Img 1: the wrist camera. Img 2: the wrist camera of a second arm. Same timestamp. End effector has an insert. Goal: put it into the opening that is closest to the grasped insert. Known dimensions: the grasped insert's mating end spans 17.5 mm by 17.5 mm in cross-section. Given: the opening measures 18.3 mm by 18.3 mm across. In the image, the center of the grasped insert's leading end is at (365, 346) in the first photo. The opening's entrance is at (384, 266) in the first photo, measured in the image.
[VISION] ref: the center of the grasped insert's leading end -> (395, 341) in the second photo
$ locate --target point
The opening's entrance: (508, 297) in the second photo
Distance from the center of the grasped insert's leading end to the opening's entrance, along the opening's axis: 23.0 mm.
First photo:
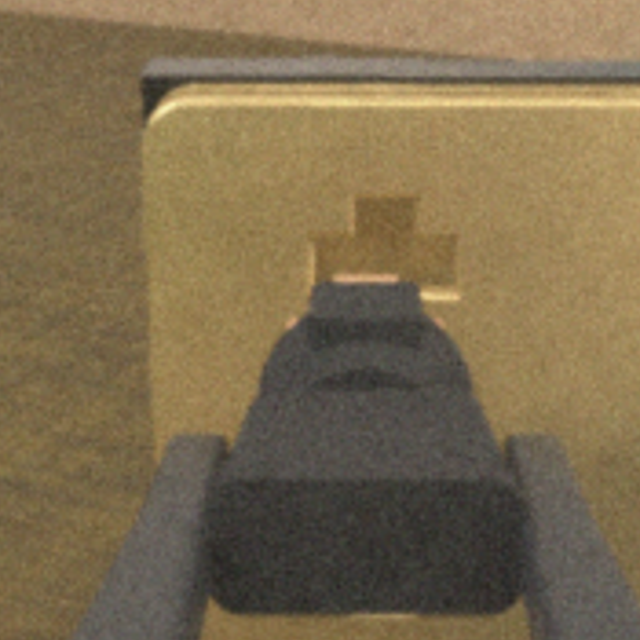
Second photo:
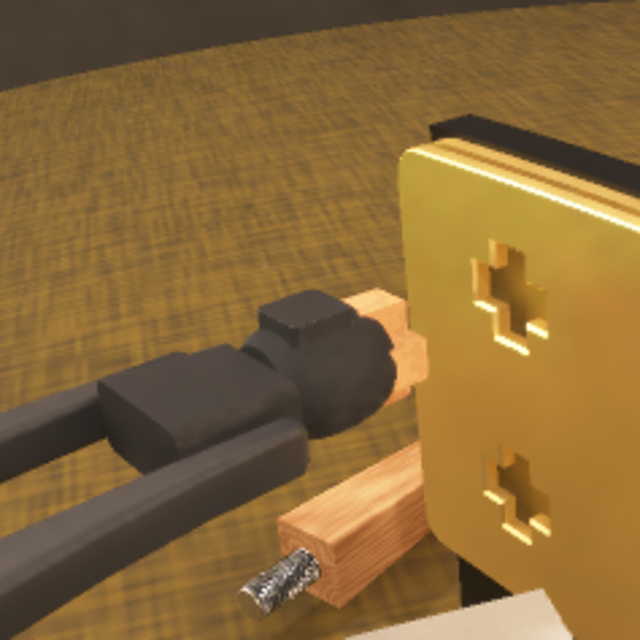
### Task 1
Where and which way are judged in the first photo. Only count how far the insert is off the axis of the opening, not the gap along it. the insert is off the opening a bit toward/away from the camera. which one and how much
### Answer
away, 1.2 mm

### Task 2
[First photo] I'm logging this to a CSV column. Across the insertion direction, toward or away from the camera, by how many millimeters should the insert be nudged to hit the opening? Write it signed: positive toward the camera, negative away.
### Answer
1.2

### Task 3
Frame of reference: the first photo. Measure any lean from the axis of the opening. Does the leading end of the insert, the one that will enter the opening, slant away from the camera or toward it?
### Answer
away

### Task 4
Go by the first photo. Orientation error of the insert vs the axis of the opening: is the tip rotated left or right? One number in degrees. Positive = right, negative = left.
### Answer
-1

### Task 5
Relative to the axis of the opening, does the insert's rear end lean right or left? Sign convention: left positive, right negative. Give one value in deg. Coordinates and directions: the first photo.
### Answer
-1

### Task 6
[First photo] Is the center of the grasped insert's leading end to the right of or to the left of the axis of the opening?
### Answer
Left

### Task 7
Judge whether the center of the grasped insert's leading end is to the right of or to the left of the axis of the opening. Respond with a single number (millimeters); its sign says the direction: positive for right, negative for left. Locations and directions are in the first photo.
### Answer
-1.8
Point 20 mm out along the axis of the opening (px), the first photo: (382, 326)
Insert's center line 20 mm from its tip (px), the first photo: (365, 416)
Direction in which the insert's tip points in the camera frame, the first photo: [0.00, -0.23, 0.97]
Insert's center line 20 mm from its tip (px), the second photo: (294, 379)
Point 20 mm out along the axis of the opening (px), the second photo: (416, 333)
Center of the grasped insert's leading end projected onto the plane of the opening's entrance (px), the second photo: (501, 299)
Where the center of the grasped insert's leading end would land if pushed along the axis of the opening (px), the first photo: (370, 274)

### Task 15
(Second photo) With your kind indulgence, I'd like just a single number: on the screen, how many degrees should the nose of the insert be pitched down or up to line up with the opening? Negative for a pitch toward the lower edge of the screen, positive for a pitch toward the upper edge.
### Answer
+2°
